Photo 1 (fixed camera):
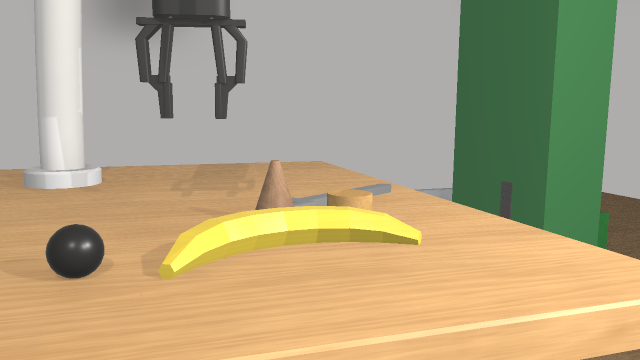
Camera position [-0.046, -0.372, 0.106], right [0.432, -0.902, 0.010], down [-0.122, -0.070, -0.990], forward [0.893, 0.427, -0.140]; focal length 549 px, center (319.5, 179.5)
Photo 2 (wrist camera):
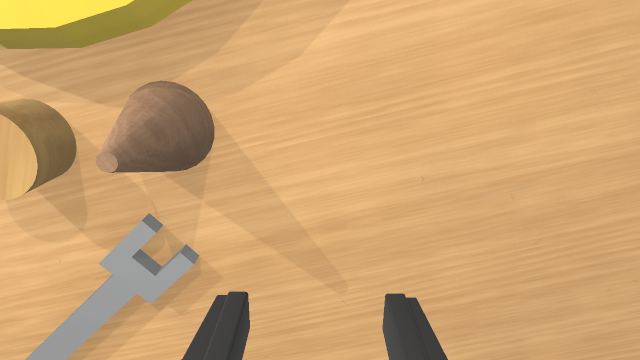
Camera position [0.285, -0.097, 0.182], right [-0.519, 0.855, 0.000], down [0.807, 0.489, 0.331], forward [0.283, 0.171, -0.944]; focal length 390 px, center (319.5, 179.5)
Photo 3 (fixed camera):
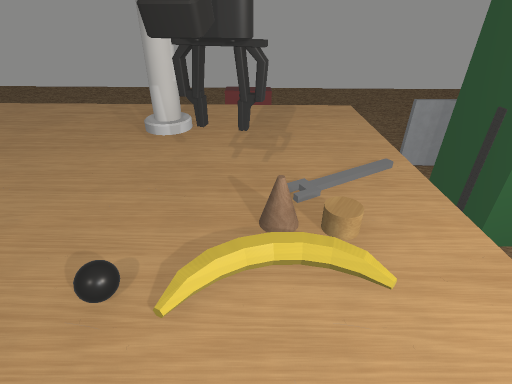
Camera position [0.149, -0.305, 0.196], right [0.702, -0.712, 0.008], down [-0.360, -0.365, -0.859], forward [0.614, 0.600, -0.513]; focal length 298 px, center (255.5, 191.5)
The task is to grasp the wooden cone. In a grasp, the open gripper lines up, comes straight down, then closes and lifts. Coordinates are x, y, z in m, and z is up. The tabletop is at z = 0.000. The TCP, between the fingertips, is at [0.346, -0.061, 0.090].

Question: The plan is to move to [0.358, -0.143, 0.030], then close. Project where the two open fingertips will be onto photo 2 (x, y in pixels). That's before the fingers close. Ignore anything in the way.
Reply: [81, 146] and [175, 147]

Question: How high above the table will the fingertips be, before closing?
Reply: 0.030 m

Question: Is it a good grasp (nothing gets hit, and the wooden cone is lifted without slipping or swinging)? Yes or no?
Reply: Yes

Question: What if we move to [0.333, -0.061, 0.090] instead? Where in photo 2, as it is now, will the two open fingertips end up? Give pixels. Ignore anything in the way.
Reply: [271, 276] and [409, 278]

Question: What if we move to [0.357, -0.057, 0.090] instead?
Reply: [245, 342] and [375, 344]

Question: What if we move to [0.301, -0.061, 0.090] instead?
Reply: [334, 179] and [486, 181]

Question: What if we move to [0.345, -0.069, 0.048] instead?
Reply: [250, 226] and [350, 227]

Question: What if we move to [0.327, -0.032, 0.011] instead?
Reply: [351, 199] and [431, 200]

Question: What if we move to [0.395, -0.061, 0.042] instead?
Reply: [216, 318] and [303, 319]

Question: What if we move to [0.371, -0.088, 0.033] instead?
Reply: [190, 236] and [278, 237]
